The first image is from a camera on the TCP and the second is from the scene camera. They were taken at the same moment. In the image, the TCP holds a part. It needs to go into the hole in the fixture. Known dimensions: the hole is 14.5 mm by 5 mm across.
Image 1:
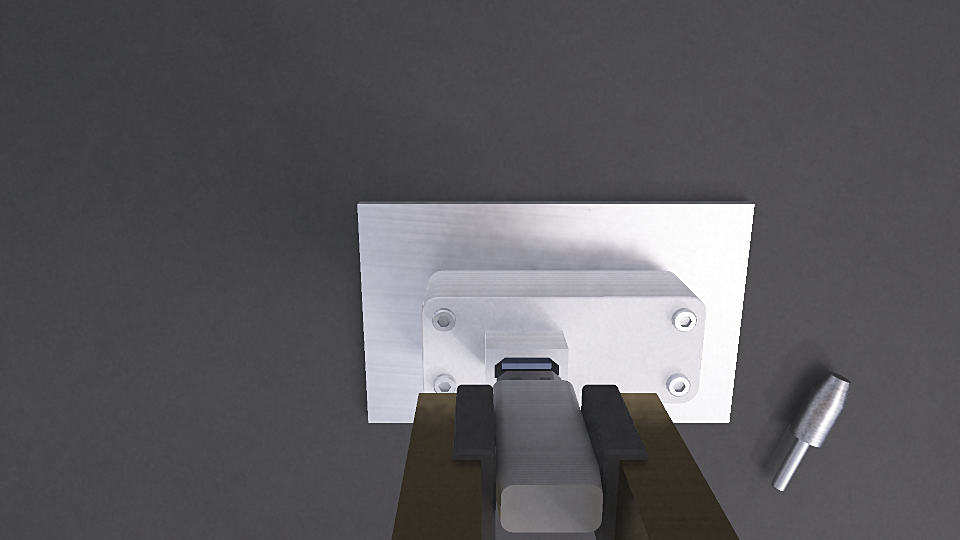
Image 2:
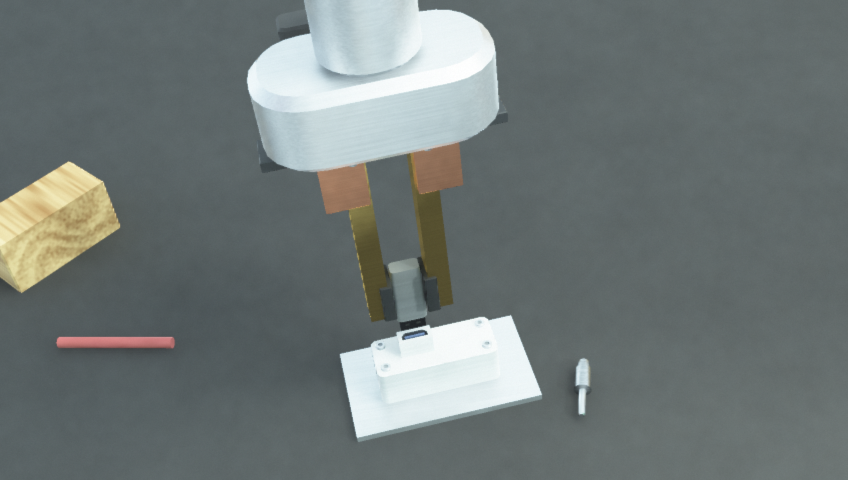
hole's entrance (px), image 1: (526, 367)
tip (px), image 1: (528, 379)
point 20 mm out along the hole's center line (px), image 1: (534, 410)
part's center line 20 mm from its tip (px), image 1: (537, 426)
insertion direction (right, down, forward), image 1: [0.00, -0.28, 0.96]
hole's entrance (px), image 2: (414, 334)
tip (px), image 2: (413, 326)
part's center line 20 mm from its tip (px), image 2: (408, 300)
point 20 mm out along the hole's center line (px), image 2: (410, 308)
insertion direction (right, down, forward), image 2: [0.10, 0.74, 0.66]
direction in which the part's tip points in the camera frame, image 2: [0.10, 0.74, 0.66]
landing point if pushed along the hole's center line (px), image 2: (414, 334)
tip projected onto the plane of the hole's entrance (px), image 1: (526, 367)
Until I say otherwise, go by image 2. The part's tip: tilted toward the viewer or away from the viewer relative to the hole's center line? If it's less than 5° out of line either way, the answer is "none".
none
